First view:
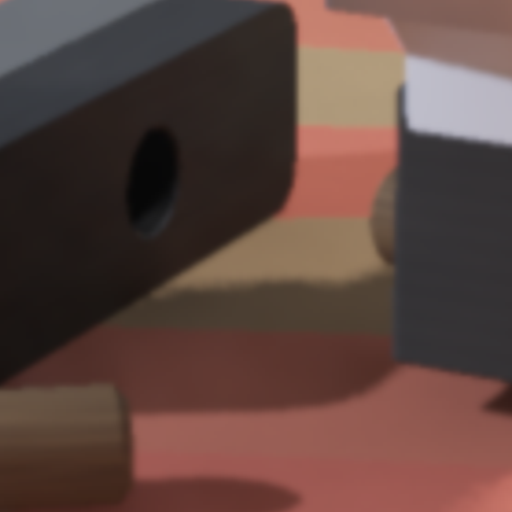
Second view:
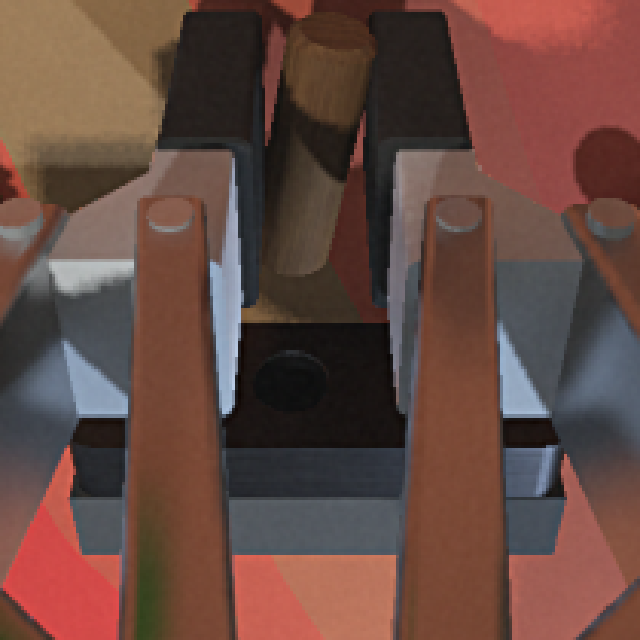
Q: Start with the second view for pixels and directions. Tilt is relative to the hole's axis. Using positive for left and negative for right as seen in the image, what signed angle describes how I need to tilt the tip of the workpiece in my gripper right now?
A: -9.6°
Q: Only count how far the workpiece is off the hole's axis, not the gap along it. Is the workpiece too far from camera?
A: No
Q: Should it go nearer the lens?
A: No
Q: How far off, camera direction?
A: 1.1 mm too close to the camera.
